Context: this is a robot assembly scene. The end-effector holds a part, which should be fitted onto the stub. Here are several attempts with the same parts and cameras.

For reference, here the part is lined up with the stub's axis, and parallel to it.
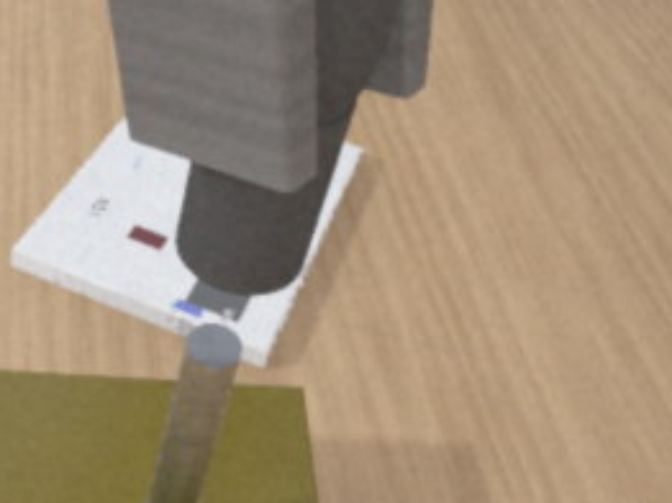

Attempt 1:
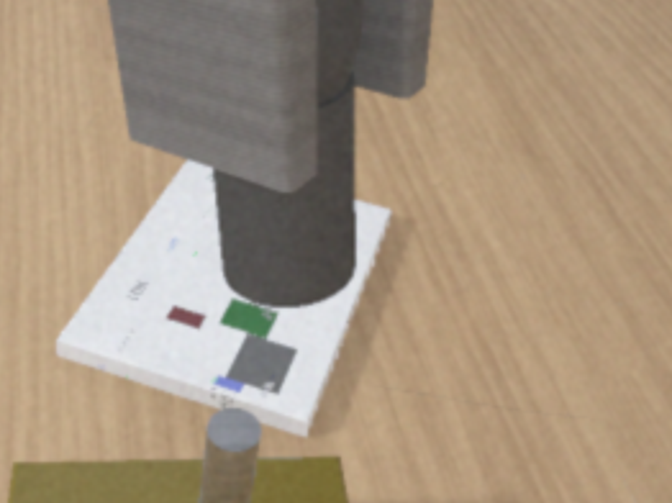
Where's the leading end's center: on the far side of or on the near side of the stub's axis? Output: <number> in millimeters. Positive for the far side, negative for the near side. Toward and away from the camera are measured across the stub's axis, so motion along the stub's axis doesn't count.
-0.7
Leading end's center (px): [289, 267]
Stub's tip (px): [234, 429]
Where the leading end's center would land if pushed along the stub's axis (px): [262, 437]

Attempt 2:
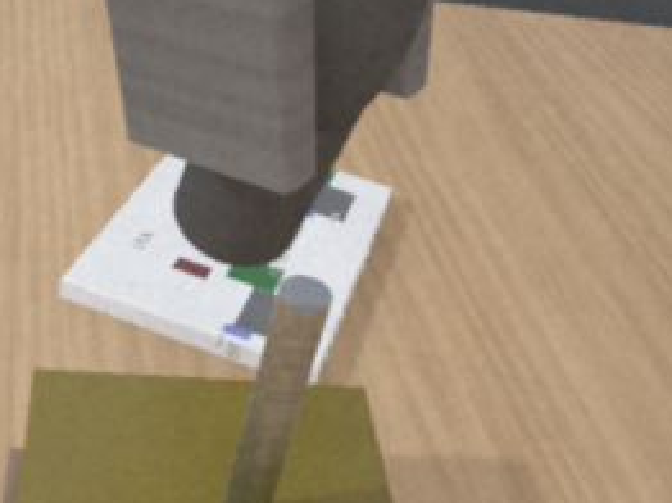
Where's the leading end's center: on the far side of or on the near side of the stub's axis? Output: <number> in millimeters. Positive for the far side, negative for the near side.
-4.5
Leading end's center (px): [235, 214]
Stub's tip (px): [306, 292]
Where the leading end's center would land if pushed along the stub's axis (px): [217, 294]

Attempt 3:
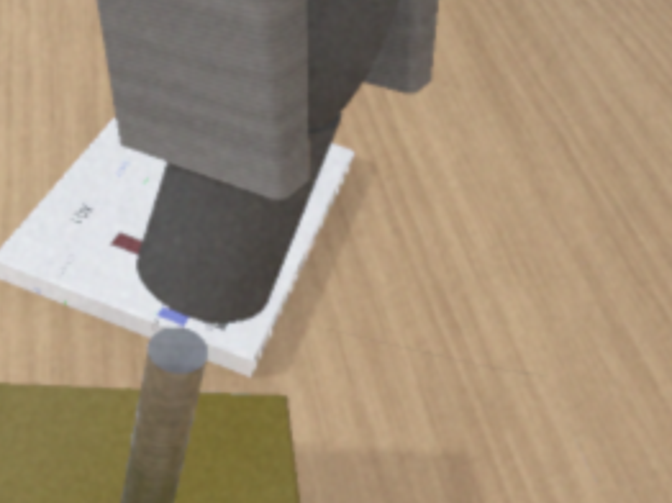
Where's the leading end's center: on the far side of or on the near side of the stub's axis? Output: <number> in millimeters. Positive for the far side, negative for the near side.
-1.4
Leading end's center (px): [203, 279]
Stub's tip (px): [178, 349]
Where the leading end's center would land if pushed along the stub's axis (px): [186, 360]

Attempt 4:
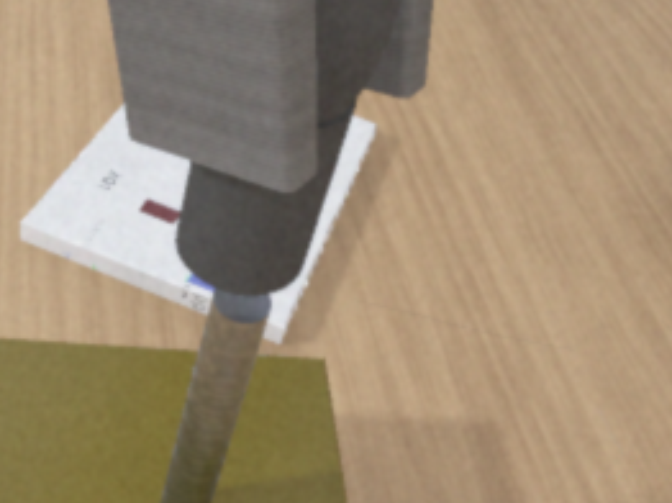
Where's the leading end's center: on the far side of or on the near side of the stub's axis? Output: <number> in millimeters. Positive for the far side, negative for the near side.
+0.8
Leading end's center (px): [240, 248]
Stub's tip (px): [242, 300]
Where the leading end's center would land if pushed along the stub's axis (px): [229, 291]

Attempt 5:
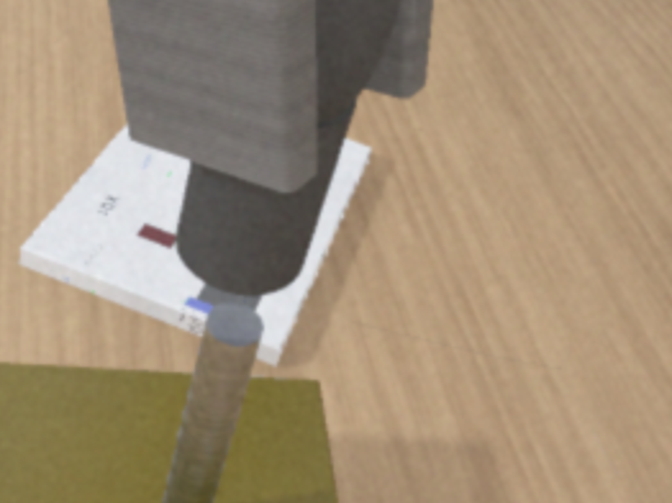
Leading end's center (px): [240, 248]
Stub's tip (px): [235, 323]
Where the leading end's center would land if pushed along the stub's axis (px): [222, 320]

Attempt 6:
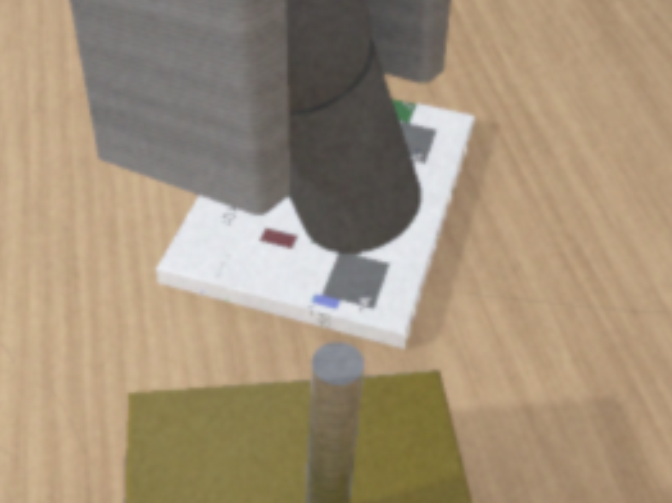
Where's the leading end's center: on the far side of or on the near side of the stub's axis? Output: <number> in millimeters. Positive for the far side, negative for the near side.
+4.0
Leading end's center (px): [361, 205]
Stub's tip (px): [338, 363]
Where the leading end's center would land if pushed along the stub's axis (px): [350, 339]

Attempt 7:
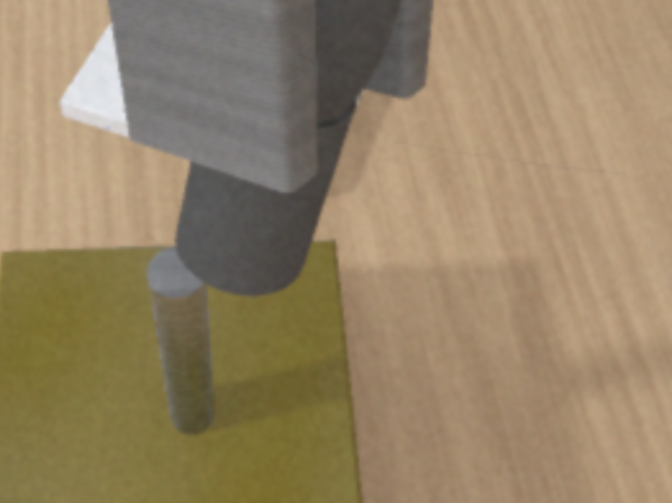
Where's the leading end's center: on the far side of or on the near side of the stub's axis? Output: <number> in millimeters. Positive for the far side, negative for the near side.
-2.6
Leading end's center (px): [240, 248]
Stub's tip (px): [176, 271]
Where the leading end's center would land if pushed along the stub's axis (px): [240, 286]
